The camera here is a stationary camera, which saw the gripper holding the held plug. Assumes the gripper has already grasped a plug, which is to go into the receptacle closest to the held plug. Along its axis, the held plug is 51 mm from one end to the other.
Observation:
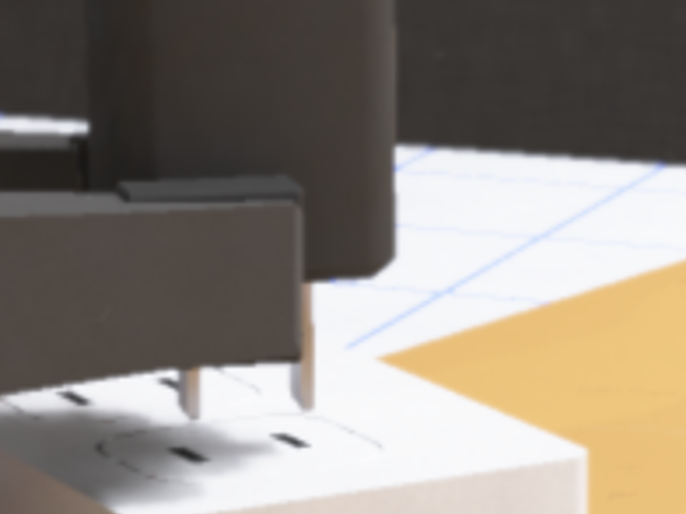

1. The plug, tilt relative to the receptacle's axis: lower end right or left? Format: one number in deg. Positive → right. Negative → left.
0.5
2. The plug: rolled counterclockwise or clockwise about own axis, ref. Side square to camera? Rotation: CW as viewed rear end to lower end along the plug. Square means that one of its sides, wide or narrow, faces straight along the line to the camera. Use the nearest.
Counterclockwise
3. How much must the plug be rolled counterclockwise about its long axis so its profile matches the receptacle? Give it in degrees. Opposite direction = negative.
15.6
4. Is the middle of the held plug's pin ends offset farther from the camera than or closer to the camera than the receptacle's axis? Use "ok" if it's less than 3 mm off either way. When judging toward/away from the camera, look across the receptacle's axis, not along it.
ok
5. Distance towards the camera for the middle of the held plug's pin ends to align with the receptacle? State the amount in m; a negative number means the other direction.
-0.0014
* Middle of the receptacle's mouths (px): [239, 447]
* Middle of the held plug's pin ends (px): [246, 410]
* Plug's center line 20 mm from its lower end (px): [242, 231]
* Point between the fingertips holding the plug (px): [267, 240]
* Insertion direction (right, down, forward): [0.00, 0.96, 0.26]
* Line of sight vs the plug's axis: 75.9 deg
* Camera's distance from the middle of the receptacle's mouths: 45.6 cm
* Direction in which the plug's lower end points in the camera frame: [0.01, 0.97, 0.26]
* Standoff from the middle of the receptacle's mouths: 0.0046 m
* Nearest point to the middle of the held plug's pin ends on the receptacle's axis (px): [239, 407]
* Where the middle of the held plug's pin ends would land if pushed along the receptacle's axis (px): [246, 451]
